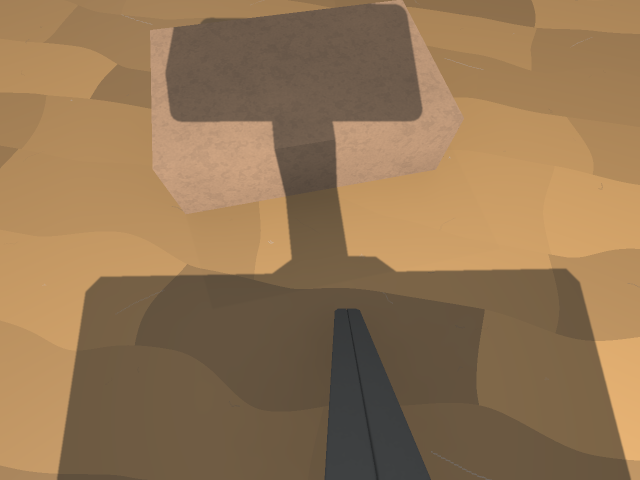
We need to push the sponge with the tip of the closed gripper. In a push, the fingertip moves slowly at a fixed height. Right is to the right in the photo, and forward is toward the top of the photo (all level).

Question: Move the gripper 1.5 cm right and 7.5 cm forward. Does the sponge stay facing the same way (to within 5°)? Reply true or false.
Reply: false

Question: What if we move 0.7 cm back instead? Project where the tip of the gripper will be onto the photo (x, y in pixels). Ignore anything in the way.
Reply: [347, 341]

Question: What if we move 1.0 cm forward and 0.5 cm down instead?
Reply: [344, 286]

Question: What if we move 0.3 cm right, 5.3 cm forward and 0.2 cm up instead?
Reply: [350, 166]
